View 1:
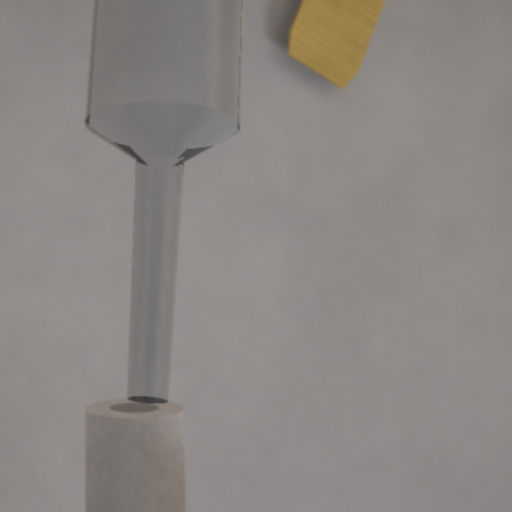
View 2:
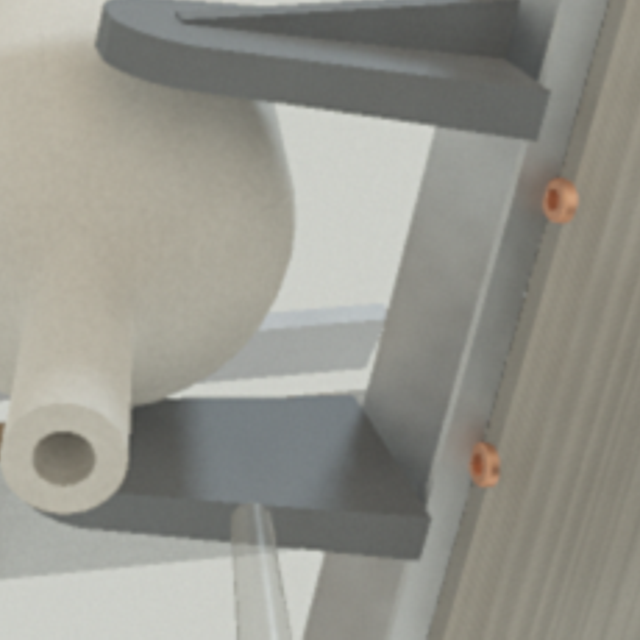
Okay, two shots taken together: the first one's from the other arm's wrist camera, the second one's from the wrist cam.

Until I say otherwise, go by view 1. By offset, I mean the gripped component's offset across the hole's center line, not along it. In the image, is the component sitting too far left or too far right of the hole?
Right
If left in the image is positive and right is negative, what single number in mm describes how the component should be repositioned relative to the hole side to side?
+1.3 mm
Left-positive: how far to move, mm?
1.3 mm
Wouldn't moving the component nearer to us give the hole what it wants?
No
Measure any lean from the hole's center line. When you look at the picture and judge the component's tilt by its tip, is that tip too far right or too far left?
The tip is too far left.
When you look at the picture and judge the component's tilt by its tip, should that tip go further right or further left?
The tip should go further right.
